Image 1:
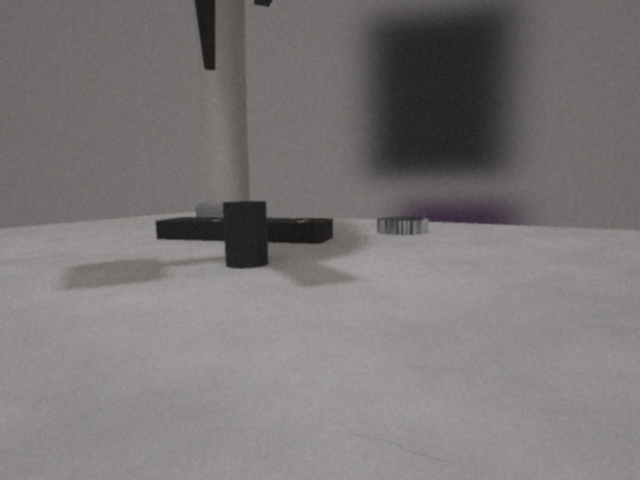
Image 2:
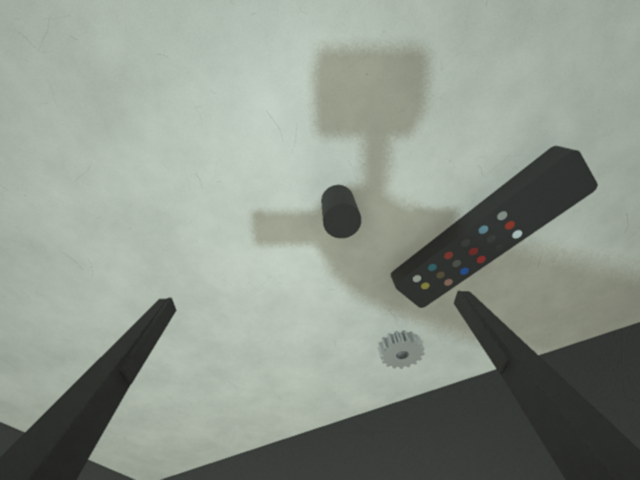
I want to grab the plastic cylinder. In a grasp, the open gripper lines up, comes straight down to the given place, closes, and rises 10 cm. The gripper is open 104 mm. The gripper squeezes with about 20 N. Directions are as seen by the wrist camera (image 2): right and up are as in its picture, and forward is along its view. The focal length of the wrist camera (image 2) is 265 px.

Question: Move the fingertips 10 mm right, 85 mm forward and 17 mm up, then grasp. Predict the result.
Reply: The fingers miss it, and close on air.

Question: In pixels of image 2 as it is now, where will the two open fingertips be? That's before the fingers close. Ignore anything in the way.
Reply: (256, 248) and (406, 245)

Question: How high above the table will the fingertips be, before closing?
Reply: 40 mm
